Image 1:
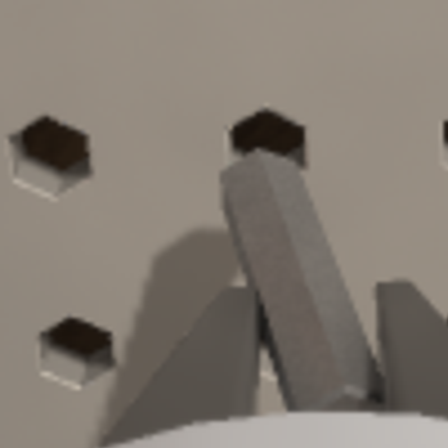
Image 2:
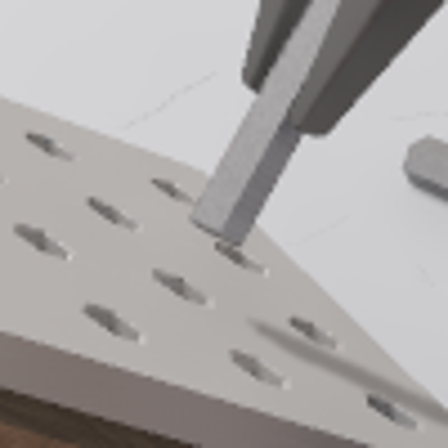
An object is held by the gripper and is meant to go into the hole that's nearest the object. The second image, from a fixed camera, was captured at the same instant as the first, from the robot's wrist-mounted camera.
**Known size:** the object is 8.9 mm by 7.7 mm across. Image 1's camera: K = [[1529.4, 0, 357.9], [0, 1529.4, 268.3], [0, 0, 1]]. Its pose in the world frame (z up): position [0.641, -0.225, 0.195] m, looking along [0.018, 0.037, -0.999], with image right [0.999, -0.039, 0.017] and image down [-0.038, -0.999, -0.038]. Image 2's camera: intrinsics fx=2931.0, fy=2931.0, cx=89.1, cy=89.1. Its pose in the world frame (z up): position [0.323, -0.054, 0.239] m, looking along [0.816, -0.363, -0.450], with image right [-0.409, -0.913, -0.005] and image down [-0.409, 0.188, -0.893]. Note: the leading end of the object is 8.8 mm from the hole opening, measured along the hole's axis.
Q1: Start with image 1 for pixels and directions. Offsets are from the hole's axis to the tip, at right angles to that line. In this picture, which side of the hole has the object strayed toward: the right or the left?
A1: It has strayed toward the left.
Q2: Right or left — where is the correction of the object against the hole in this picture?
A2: Right
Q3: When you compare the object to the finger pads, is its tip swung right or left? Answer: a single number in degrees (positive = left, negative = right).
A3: 12
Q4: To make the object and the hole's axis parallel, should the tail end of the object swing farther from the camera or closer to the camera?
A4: closer
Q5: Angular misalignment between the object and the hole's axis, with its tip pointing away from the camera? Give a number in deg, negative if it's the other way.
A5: -8
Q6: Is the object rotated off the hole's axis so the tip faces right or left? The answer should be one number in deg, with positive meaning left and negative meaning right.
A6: 13
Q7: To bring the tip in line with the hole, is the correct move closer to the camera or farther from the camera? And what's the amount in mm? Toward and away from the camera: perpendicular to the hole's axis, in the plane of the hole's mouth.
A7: 0 mm
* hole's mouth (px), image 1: [266, 150]
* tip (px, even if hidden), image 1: [258, 182]
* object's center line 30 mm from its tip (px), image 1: [327, 376]
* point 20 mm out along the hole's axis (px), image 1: [262, 237]
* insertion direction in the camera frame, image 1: [-0.03, -0.48, 0.88]
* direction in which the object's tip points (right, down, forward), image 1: [-0.25, -0.60, 0.76]
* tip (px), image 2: [213, 235]
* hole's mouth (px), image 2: [183, 288]
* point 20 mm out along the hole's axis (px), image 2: [252, 163]
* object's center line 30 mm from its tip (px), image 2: [319, 43]
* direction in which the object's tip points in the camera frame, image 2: [-0.49, 0.87, -0.07]
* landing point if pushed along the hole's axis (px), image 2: [183, 289]
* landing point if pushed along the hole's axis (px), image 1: [260, 146]
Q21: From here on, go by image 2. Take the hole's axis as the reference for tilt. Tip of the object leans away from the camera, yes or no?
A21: No
